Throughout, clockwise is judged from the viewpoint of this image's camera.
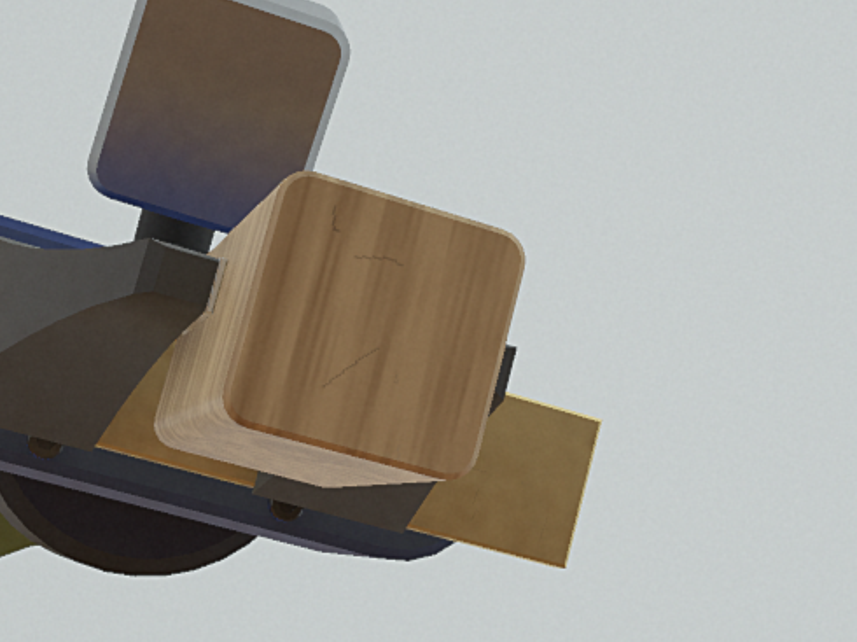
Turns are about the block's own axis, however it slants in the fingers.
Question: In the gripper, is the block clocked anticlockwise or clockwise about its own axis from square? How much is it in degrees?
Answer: 0 degrees

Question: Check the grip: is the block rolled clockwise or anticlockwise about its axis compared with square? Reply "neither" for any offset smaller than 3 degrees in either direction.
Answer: neither
